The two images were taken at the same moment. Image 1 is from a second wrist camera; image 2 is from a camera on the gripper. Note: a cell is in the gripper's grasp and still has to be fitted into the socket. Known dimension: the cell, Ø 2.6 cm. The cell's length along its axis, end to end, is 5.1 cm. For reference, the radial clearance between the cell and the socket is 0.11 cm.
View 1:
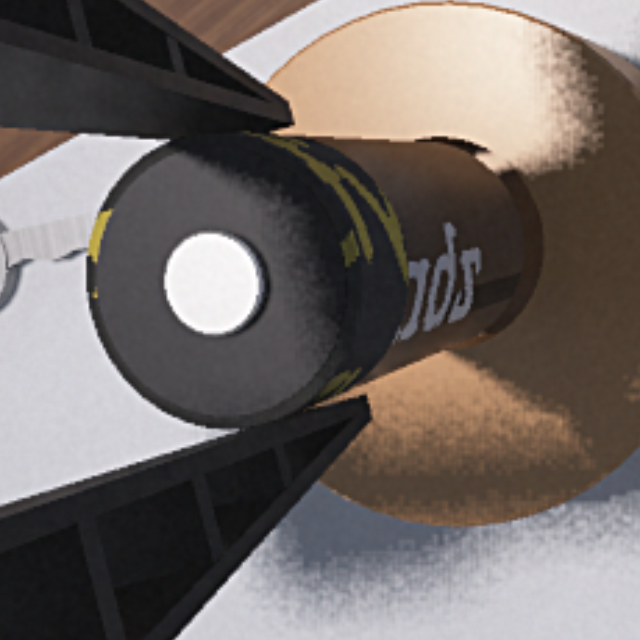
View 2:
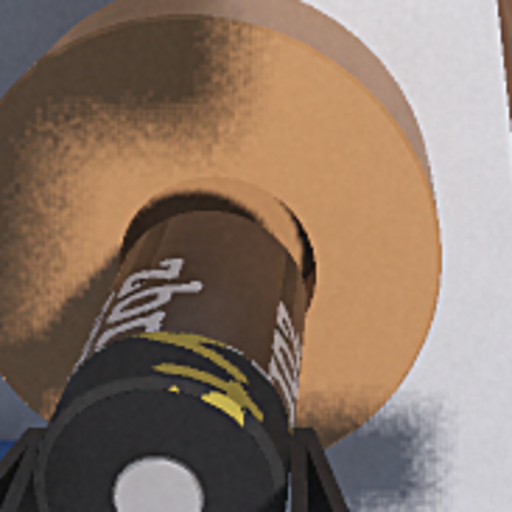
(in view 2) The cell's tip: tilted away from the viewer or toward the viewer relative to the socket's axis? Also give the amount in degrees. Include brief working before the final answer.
If it were straight, the cell would be seen about 24° from end-on
It's seen about 24° from end-on
Its tail end leans 24 - 24 = 0°
Final answer: 0°
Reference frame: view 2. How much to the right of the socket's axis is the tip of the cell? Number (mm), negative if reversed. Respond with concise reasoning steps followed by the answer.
Tip at (211, 300), socket at (217, 272)
Gap along the axis ≈ 8.1 mm
Pushed straight in, it lands at (217, 278)
Its miss has a component of 1.9 px to the right
Scale that way ≈ 7.06 px/mm
Offset = 1.9 / 7.06 = 0.3 mm
Final answer: +0.3
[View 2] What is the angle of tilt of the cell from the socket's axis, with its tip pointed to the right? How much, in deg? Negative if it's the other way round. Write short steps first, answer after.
Tip at (211, 300)
50 mm back along its center line: (159, 493)
If it were straight, that would be at (159, 493)
The difference has a component of 0.4 px to the left
At about 9.91 px/mm, that's 0.4 / 9.91 = 0.0 mm
Its tail end leans asin(0.0 / 50) = 0° that way
Final answer: 0
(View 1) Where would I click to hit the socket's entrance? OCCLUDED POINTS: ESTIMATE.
(440, 243)
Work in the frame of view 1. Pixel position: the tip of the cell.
(425, 245)
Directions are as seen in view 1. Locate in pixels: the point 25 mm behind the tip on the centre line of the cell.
(341, 260)
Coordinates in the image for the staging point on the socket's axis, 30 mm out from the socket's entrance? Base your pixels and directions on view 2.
(192, 364)
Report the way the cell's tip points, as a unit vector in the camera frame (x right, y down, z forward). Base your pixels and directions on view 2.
[0.05, -0.44, 0.90]
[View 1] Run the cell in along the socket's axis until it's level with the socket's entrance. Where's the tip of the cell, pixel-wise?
(446, 241)
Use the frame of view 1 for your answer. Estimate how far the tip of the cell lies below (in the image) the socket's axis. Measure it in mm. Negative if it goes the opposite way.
-0.1
